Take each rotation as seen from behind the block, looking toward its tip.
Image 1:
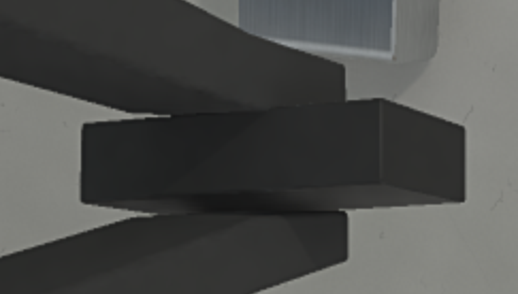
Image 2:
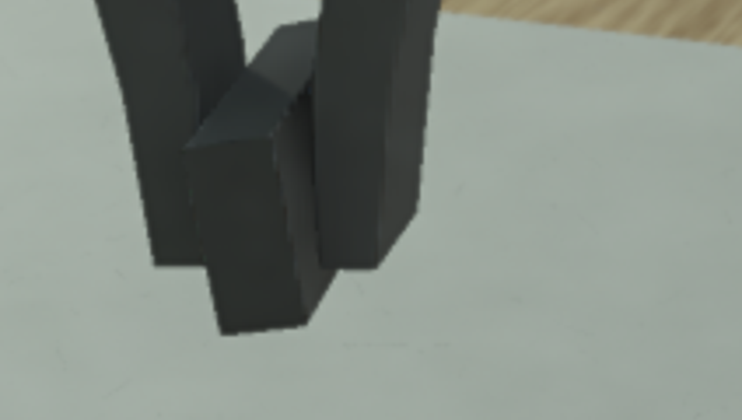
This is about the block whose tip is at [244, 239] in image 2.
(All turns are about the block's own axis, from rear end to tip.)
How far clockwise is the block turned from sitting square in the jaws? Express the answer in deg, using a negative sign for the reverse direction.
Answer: 8
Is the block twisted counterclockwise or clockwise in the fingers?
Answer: clockwise
